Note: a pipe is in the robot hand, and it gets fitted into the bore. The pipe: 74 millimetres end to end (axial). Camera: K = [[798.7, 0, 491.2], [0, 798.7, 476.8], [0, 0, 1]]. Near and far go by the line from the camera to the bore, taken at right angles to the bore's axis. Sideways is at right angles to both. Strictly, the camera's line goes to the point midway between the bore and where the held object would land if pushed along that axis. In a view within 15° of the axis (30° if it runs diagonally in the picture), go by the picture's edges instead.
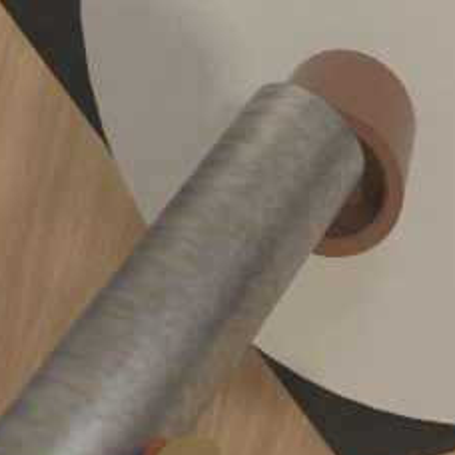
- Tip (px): [308, 138]

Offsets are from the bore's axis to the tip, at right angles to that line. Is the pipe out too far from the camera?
No

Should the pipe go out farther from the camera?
Yes
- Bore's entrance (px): [326, 186]
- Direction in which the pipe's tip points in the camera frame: [0.40, -0.83, 0.38]
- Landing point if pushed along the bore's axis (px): [313, 126]
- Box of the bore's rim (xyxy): [267, 126, 384, 240]

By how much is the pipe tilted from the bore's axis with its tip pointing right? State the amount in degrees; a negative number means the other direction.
10.7
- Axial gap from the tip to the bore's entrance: 4.7 mm
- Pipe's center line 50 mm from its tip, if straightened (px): [217, 345]

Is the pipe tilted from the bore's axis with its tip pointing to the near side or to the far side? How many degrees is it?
Near side, 30.1 degrees

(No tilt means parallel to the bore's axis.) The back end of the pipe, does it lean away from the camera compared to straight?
Yes
